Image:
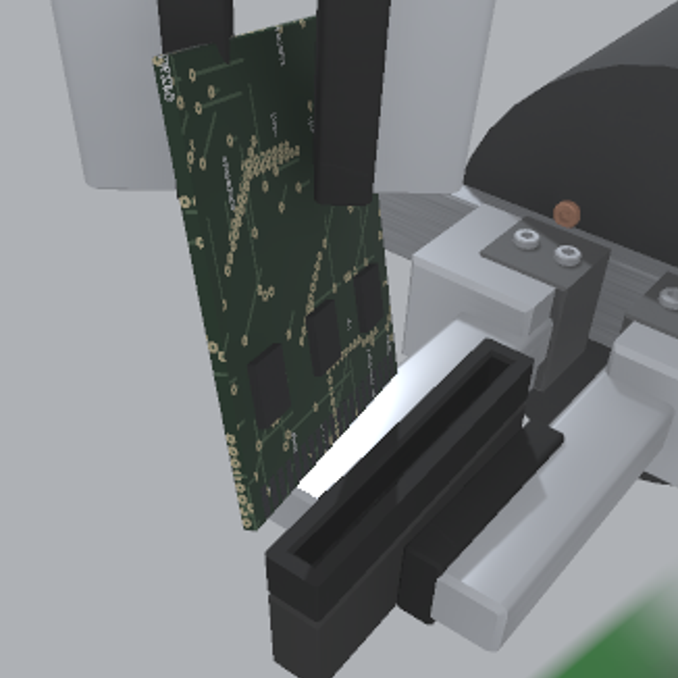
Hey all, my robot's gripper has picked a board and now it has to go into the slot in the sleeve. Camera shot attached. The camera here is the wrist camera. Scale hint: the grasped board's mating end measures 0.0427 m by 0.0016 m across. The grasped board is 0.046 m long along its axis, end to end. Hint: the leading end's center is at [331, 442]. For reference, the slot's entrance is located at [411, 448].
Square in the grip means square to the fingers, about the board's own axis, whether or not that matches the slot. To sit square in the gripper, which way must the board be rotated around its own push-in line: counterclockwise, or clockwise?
It must be rotated counterclockwise, by 25.7 degrees.
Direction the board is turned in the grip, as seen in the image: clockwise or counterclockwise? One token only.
clockwise
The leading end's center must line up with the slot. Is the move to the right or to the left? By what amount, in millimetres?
10 mm right
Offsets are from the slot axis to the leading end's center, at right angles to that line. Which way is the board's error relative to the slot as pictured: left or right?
Left
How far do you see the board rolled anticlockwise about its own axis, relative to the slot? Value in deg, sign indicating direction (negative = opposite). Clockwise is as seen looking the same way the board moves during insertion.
+15.8
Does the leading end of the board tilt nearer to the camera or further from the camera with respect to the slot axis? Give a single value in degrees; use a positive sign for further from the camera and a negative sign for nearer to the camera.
-20.3
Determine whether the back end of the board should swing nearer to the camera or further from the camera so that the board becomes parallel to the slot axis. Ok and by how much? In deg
20.3° nearer
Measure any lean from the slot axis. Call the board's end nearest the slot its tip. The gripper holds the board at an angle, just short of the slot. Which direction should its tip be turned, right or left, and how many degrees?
Left, 8.4 degrees
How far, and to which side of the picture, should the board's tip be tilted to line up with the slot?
8.4° to the left
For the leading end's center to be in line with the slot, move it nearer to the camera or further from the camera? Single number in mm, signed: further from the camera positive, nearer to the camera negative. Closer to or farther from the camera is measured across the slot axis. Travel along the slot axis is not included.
+5
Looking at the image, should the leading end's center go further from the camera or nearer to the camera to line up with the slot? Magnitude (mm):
5 mm further
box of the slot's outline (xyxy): [293, 353, 510, 563]
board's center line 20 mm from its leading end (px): [308, 280]
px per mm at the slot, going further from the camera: 5.6
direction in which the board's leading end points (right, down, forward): [0.13, 0.89, 0.45]
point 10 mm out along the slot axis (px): [415, 390]
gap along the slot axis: 6 mm
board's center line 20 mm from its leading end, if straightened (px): [330, 309]
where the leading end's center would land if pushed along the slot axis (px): [331, 476]
